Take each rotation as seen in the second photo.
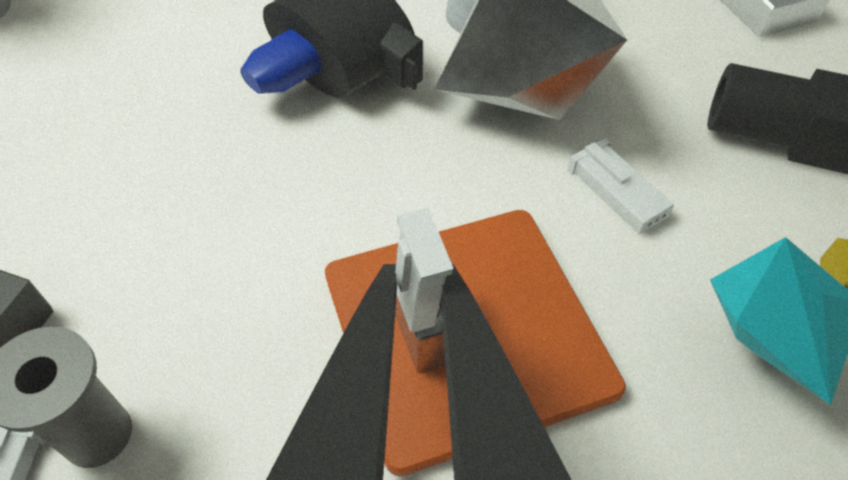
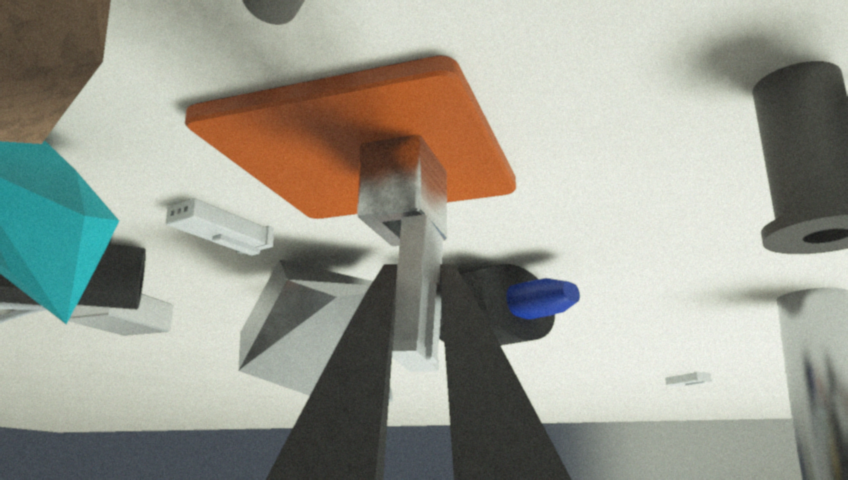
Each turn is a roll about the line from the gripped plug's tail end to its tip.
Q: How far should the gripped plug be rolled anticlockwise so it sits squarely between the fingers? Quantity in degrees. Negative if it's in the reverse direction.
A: -19
